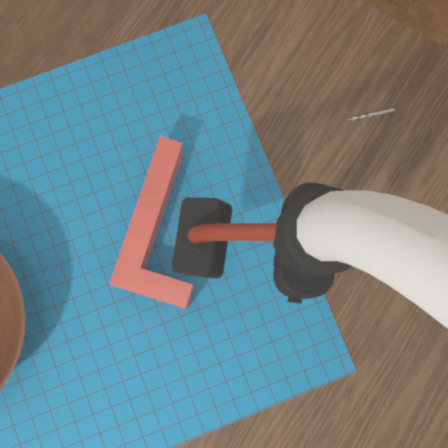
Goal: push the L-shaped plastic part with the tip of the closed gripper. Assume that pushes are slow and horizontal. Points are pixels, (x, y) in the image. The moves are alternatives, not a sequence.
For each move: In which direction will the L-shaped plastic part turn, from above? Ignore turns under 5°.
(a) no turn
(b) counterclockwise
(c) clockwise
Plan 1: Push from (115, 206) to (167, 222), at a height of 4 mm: c
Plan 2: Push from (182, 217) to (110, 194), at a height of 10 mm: b
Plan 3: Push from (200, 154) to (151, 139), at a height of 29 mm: b
